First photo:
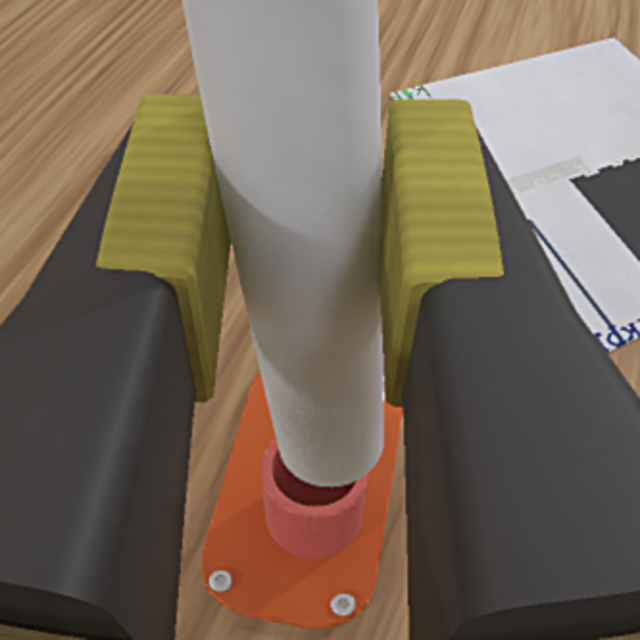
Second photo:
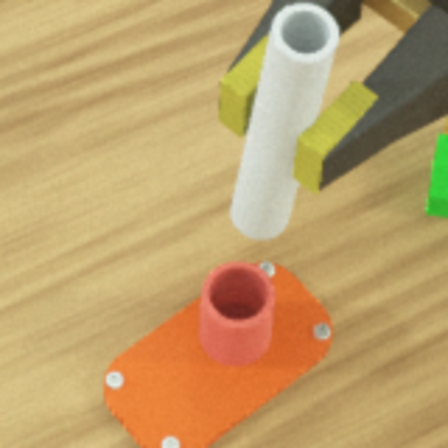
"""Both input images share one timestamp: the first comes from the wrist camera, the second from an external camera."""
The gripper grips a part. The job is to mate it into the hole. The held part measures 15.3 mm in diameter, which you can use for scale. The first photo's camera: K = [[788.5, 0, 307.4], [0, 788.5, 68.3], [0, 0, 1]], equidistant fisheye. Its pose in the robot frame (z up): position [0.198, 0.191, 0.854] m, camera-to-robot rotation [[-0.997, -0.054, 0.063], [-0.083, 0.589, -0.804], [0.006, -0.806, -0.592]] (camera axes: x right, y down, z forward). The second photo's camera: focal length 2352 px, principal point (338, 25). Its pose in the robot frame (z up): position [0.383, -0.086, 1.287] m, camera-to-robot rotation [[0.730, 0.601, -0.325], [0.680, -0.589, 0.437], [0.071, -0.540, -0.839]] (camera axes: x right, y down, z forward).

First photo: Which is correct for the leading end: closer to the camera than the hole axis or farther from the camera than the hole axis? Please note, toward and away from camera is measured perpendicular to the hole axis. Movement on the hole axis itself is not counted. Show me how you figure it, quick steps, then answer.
The first photo: leading end at (331, 439), hole at (315, 467)
The second photo: leading end at (260, 212), hole at (238, 293)
Let g be the gap along the axis, d the offset away from the first photo's camera, and s the offset to the right in the first photo
s ≈ 2.3 mm
In the first photo it looks 4.3 mm out along the axis: 0.42 g + 0.91 d - 0.02 s = 4.3
In the second photo it looks 21.1 mm out along the axis: 0.44 g - 0.7 d + 0.56 s = 21.1
Solving: g = 30.3 mm, d = -9.2 mm
Answer: Closer
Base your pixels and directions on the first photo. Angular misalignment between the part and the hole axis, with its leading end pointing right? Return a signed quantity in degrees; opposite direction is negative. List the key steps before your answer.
Leading end at (331, 439)
50 mm back along its center line: (303, 207)
If it were straight, that would be at (345, 206)
The difference has a component of 41.5 px left
At about 10.29 px/mm, that's 41.5 / 10.29 = 4.0 mm
Its upper end leans asin(4.0 / 50) = 5° that way, so its leading end points right
Answer: 5
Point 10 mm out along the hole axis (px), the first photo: (316, 444)
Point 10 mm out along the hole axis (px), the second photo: (239, 276)
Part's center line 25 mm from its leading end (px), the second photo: (270, 170)
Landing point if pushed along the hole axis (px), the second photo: (255, 266)
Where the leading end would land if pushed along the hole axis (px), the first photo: (325, 513)
